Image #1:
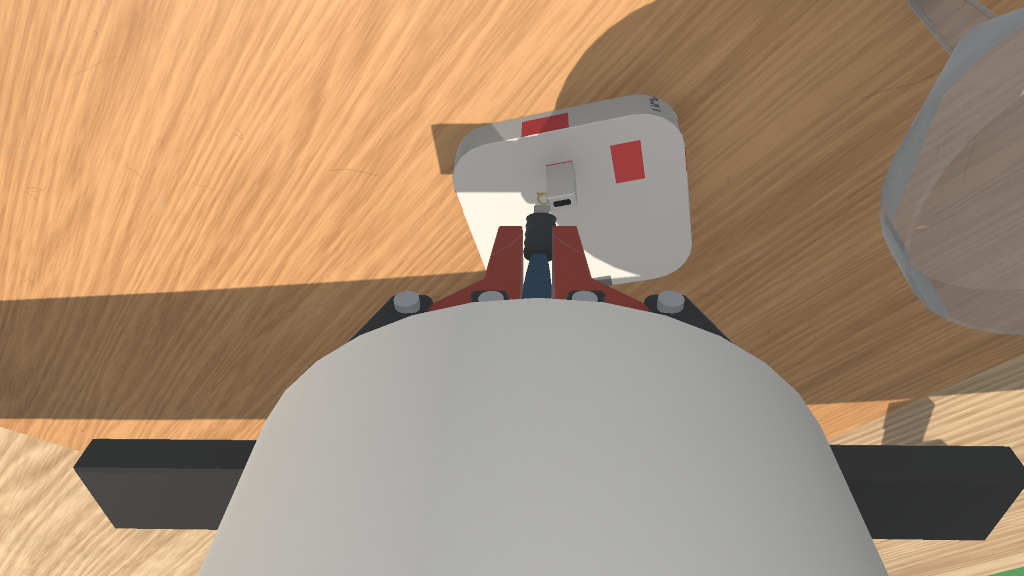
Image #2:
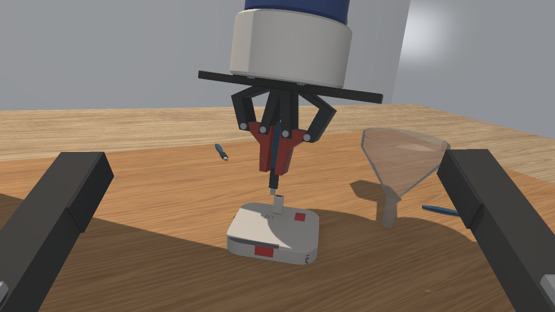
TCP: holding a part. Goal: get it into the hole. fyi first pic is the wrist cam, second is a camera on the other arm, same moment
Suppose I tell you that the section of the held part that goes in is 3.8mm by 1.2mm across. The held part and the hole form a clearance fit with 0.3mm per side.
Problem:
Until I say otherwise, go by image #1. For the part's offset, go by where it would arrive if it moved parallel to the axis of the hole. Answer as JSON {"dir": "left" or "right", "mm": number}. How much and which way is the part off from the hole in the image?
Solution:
{"dir": "left", "mm": 5}
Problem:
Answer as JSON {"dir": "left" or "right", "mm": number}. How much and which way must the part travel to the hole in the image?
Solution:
{"dir": "right", "mm": 5}
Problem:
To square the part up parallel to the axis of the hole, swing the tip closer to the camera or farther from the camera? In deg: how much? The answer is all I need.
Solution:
7° closer
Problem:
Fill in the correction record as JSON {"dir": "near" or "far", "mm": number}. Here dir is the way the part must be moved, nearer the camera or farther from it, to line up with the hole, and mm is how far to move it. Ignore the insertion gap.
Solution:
{"dir": "near", "mm": 1}
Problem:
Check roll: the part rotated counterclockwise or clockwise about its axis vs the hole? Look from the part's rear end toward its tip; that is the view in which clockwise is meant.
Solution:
Clockwise
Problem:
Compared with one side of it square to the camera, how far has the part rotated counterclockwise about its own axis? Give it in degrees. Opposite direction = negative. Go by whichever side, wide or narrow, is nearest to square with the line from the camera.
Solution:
+2
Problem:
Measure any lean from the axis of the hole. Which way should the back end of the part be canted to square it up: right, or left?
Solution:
It should be canted right.
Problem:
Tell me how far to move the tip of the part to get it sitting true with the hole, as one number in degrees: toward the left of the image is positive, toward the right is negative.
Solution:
2°
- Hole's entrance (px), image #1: (562, 203)
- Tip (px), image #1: (542, 207)
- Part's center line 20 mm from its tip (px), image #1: (539, 255)
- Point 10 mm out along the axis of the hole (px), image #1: (563, 230)
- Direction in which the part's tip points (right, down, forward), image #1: [0.07, -0.63, 0.77]
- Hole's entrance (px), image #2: (279, 196)
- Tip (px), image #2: (272, 194)
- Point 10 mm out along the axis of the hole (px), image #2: (280, 183)
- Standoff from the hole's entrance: 0.000 m
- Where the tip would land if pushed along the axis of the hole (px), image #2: (272, 195)
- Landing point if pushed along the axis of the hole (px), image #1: (541, 206)
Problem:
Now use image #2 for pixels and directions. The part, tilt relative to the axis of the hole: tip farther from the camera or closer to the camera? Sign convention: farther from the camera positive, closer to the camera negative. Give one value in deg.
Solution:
-7
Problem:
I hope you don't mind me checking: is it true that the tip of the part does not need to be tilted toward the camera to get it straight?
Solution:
Yes
